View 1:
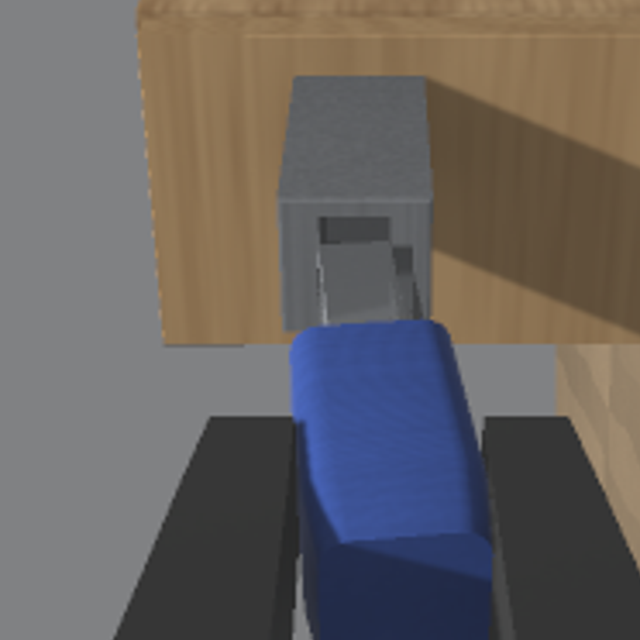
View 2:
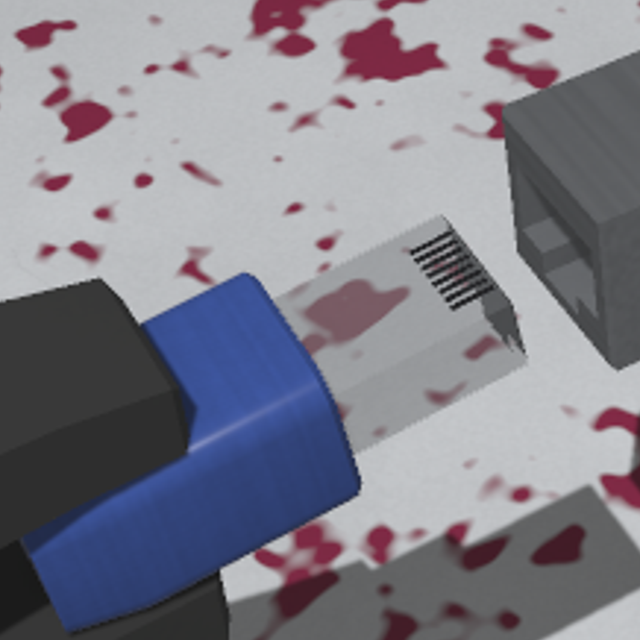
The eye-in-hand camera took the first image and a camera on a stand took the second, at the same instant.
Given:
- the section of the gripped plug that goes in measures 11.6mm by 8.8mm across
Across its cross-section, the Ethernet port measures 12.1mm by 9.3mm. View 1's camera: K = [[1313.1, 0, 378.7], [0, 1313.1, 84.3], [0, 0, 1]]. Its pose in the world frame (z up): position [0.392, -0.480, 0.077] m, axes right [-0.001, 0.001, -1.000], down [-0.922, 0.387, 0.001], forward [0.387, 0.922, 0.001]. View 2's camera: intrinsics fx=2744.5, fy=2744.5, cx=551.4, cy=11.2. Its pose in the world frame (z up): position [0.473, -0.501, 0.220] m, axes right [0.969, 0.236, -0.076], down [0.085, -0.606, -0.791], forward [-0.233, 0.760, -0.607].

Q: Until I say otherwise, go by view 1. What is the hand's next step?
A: Swing the gripped plug's tail end 6° left, pivoting on its tip. Move the gripped plug 1.8 mm to the far side. Then push it straight in.
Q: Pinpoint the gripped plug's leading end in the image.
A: [354, 293]
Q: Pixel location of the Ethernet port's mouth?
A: [355, 268]
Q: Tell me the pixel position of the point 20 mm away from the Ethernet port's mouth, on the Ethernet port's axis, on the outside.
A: [351, 397]
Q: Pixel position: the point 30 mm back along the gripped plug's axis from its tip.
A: [391, 525]
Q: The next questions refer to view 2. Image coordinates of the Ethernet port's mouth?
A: [555, 239]
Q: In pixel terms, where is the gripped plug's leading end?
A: [485, 287]
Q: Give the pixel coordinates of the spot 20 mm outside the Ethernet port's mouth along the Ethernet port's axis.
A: [317, 340]
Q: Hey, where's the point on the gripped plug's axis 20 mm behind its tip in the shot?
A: [246, 411]
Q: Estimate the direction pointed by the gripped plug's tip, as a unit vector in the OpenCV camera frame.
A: [0.87, -0.42, 0.27]
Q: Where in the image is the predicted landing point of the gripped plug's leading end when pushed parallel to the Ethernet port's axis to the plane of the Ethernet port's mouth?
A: [566, 252]
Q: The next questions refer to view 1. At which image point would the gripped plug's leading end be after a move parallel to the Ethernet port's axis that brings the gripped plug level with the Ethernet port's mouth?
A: [355, 253]
